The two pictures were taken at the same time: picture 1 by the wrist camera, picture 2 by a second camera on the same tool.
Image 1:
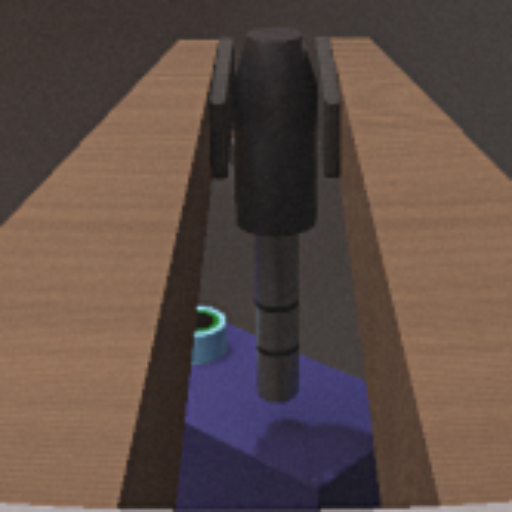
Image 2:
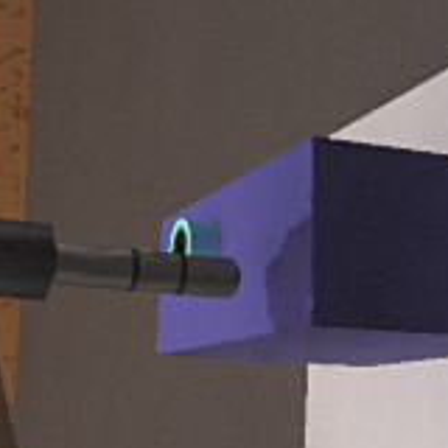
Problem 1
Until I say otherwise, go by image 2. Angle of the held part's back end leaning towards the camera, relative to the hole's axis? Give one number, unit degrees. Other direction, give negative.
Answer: 0
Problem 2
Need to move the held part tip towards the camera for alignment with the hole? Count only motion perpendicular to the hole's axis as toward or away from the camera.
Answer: no
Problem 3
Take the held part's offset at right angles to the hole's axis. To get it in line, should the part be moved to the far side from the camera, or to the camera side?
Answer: To the far side from the camera, 27.8 mm.
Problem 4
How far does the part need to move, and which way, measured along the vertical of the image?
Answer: 4.2 mm toward the top
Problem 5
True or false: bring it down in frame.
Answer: False
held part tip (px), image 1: [277, 396]
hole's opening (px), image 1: [194, 321]
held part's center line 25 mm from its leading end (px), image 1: [276, 251]
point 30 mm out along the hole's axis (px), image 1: [189, 160]
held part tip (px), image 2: [234, 278]
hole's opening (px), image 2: [179, 248]
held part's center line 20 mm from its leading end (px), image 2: [111, 268]
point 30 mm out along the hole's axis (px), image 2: [15, 233]
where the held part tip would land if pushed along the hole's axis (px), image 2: [235, 278]
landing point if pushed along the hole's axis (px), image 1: [277, 396]
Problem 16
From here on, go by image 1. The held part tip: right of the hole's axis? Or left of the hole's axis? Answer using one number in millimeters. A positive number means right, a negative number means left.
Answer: 12.9
